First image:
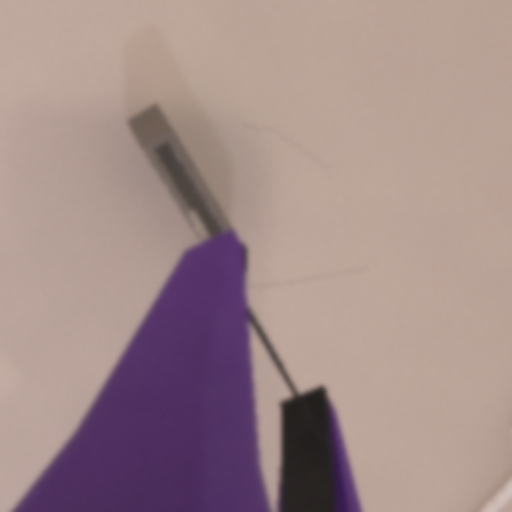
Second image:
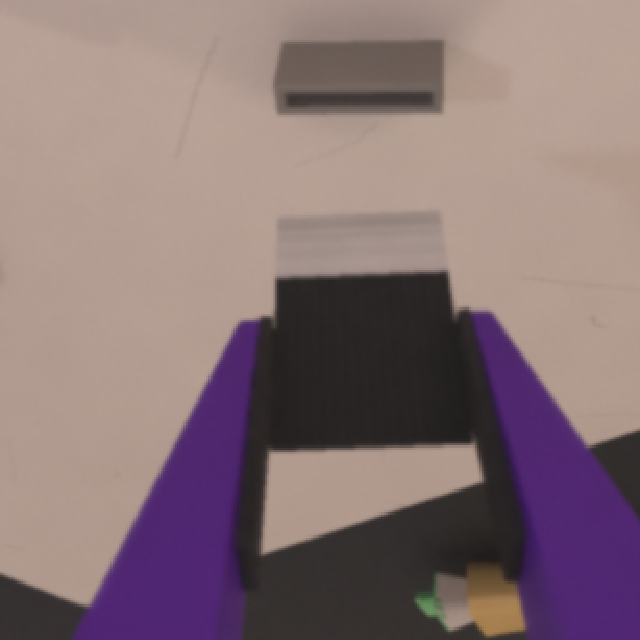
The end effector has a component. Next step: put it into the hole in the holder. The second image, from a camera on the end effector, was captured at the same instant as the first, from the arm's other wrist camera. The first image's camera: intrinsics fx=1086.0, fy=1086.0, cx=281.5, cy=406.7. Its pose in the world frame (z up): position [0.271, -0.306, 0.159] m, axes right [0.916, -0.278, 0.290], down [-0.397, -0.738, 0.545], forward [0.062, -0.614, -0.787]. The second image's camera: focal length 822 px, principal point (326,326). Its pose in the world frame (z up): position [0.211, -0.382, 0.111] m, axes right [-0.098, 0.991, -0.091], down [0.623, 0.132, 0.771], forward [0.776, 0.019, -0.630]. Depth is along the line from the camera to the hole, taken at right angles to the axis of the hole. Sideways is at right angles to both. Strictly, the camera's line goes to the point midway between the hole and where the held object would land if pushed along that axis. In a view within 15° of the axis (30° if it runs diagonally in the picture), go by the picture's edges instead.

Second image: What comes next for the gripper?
Tilt the component's rear end 6° left, pivoting on its tip. Shift the component 1.6 mm left and 1.3 mm to the far side. Then guide it straight in.
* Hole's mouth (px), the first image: (197,203)
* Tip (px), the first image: (228,275)
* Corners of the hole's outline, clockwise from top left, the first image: (154,150), (168,142), (235,253), (223,260)
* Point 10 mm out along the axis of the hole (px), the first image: (213,231)
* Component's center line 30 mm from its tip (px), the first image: (286,378)
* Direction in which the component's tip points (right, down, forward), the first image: [-0.25, -0.47, 0.85]
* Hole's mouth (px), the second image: (358,100)
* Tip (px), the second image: (358,216)
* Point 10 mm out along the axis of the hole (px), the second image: (353,144)
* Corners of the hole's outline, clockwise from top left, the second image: (284,94), (432,93), (432,106), (286,107)
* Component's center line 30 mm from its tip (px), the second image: (370,423)
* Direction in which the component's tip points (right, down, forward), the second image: [-0.01, -0.77, 0.63]
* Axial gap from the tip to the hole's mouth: 25.3 mm
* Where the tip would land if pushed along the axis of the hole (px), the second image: (370,94)
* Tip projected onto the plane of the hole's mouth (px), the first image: (185,198)
